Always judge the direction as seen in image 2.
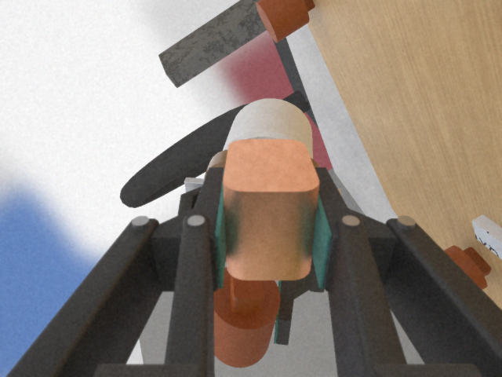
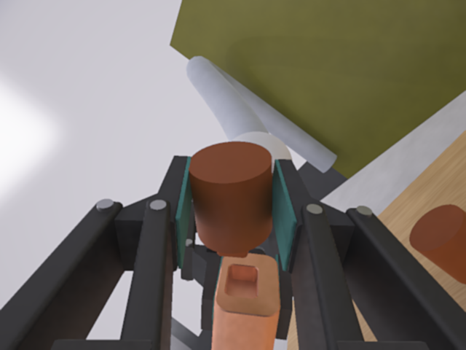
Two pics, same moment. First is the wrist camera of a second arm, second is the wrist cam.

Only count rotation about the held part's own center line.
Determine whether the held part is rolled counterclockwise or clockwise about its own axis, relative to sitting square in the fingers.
Clockwise
